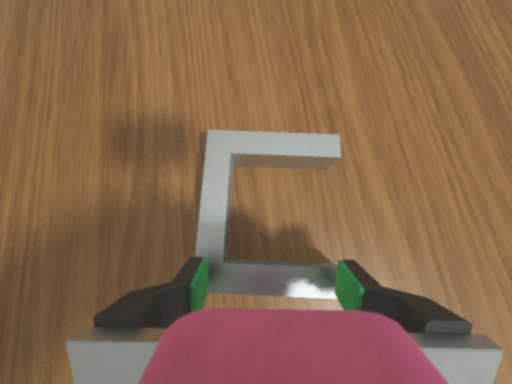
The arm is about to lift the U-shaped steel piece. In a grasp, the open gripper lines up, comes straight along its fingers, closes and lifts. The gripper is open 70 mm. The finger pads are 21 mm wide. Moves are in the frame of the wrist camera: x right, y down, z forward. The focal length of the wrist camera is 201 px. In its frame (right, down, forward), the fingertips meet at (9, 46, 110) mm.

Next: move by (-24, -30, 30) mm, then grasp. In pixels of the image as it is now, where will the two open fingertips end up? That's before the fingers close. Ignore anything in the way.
(184, 213) and (285, 215)

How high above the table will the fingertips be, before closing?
13 mm

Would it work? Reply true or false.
true
